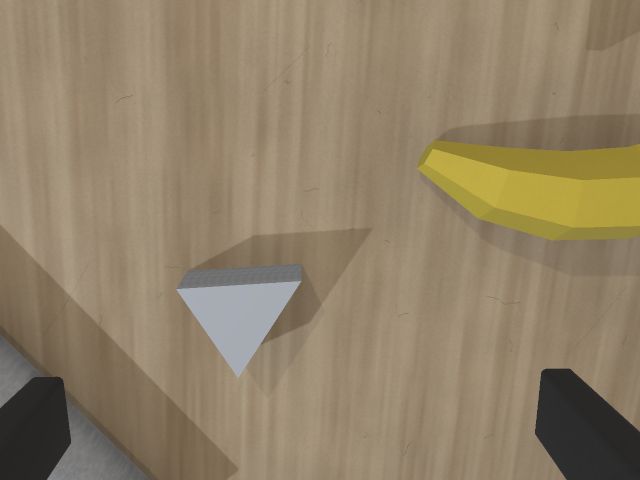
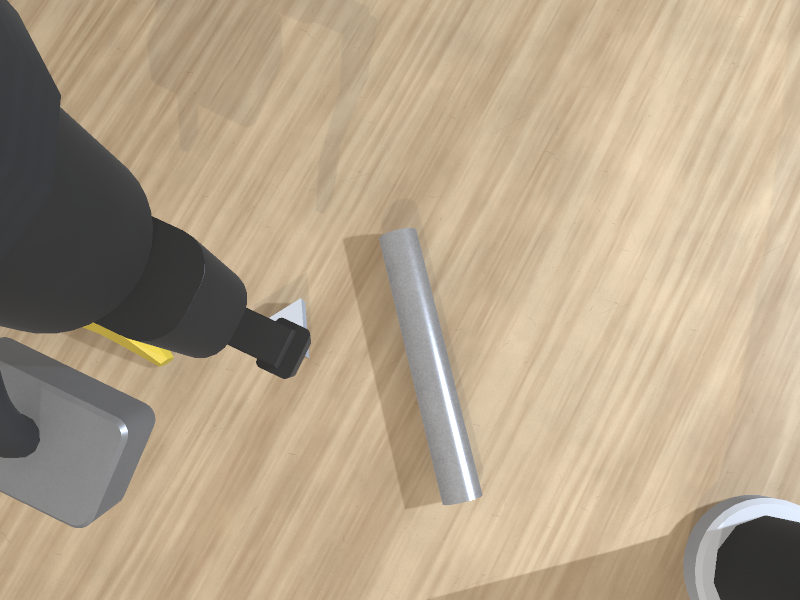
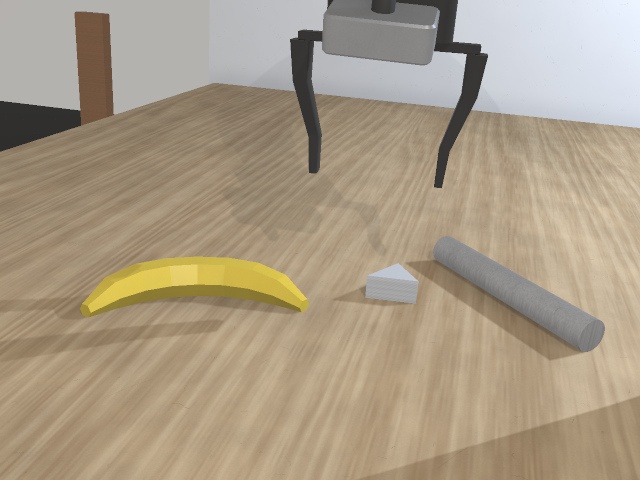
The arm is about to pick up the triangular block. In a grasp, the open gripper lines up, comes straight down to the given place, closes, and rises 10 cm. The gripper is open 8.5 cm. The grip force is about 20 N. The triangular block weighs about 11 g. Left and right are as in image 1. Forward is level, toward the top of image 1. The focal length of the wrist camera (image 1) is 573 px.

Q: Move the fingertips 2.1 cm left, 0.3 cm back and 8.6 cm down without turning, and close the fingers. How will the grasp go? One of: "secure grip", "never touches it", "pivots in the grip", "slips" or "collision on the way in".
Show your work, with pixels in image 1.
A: Open fingertips: (108, 275) and (370, 272)
Their height above the table: 1.1 cm
Way in: clear.
The fingers overlap it by 0.8 cm from their tips.
Width at the pads: 3.8 cm
Once gripped, the pads press on it head-on.
Weight: about 11 g
Center of mass: (241, 306), 0.9 cm horizontally from the middle of where it's gripped
The pads can hold that.
Answer: secure grip
